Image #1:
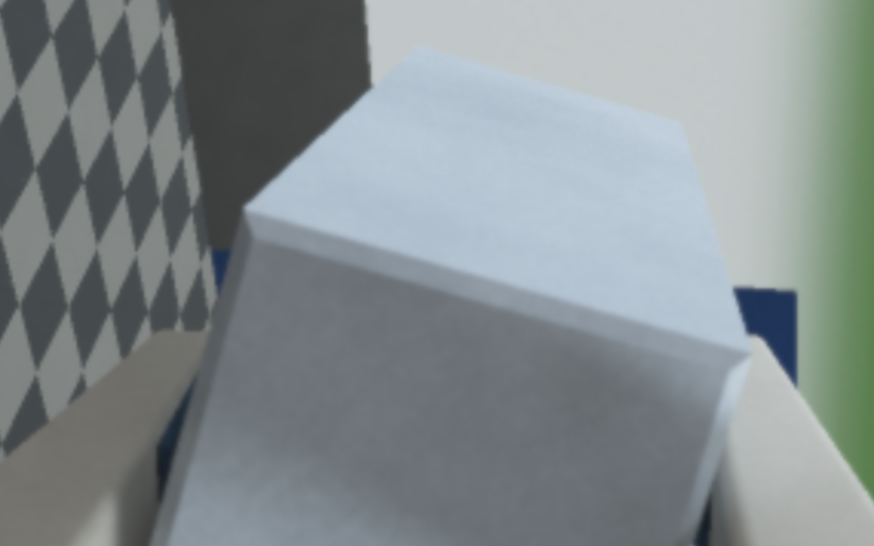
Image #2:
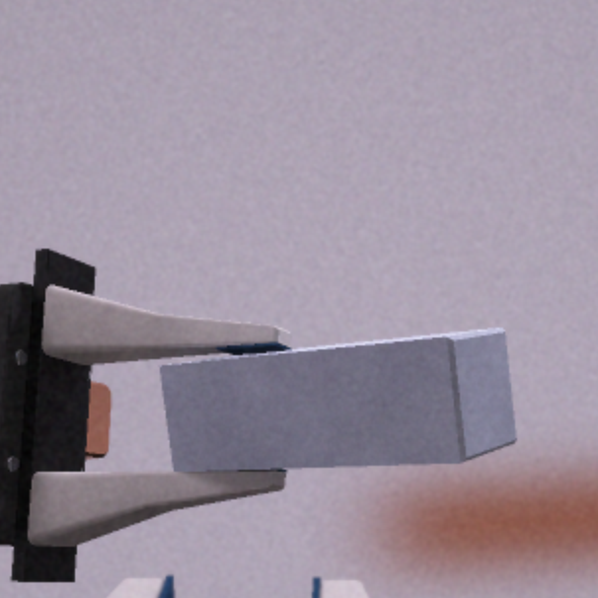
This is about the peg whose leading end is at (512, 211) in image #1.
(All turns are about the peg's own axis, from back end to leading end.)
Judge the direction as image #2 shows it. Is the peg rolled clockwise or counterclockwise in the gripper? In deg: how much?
16° counterclockwise
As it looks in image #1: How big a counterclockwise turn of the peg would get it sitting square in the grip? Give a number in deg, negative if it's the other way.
16
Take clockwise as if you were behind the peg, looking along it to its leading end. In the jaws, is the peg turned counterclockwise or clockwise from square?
Clockwise
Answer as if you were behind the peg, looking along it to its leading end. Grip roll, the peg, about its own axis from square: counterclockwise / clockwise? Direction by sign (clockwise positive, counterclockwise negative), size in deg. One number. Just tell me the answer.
16
